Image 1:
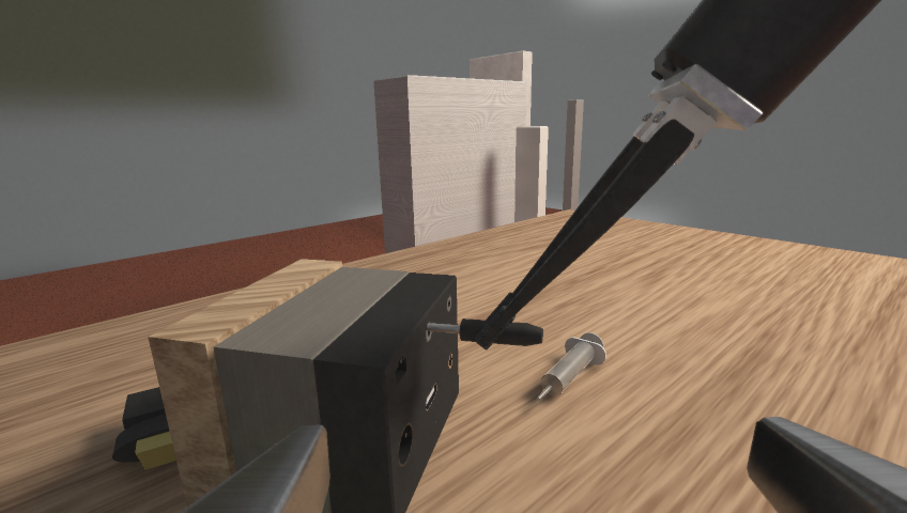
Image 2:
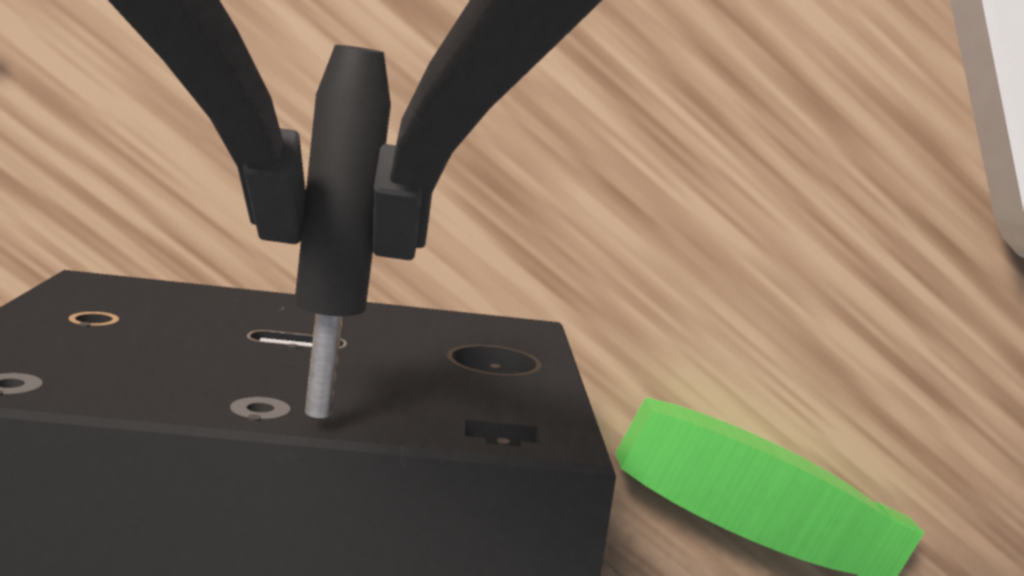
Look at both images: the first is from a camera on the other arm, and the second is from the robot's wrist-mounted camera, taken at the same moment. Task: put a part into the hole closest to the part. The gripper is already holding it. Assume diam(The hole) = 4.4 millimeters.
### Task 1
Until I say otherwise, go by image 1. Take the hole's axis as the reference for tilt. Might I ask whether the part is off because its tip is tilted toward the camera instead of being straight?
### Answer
No
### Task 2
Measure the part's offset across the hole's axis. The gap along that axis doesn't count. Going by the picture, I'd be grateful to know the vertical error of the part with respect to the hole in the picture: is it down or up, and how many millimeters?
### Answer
Up, 2 mm
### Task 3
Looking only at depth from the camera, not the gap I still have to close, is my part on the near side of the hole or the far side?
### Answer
It's on the near side.
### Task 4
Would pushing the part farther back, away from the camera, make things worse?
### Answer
No
